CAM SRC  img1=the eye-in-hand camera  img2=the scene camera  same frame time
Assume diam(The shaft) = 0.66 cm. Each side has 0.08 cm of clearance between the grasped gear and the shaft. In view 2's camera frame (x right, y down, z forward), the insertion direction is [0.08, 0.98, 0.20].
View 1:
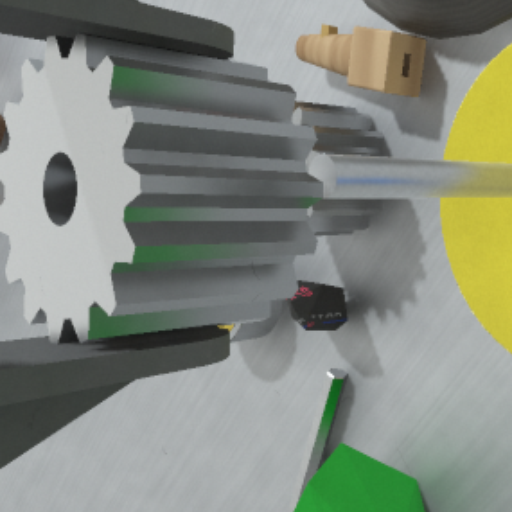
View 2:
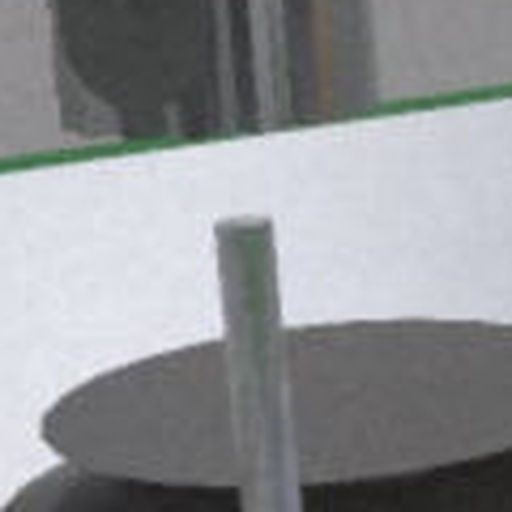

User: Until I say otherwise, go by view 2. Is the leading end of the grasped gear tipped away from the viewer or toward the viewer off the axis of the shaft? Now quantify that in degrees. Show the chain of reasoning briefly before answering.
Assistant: If it were straight, the grasped gear would be seen about 81° from end-on
It's seen about 82° from end-on
Its rear end leans 82 - 81 = 1° away from the viewer, so its leading end points toward the viewer
Answer: Toward, 1°

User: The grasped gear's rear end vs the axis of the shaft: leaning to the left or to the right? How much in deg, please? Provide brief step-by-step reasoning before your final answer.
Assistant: Leading end at (220, 115)
10 mm back along its center line: (212, 23)
If it were straight, that would be at (211, 23)
The difference has a component of 1.3 px to the right
At about 9.38 px/mm, that's 1.3 / 9.38 = 0.1 mm
Its rear end leans asin(0.1 / 10) = 1° that way, so its leading end points to the left
Answer: Right, 1°

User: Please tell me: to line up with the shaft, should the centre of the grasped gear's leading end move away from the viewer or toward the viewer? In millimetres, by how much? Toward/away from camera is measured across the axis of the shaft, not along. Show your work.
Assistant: View 2: leading end at (220, 115), shaft at (243, 221)
View 1: leading end at (240, 193), shaft at (322, 176)
Let g be the gap along the axis, d the offset away from view 2's camera, and s the offset to the right in view 2
s ≈ -1.3 mm
In view 2 it looks 11.6 mm out along the axis: 0.98 g + 0.2 d = 11.6
In view 1 it looks 2.5 mm across the axis (down is positive): -0.87 d - 0.49 s = 2.5
Solving: g = 12.3 mm, d = -2.1 mm
Answer: Away, 2.1 mm
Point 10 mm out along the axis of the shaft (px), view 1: (257, 175)
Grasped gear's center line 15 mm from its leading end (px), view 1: (114, 190)
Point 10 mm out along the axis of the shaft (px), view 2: (234, 131)
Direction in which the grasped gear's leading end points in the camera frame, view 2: [0.07, 0.98, 0.18]
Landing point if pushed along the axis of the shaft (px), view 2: (231, 226)
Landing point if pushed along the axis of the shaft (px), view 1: (322, 193)
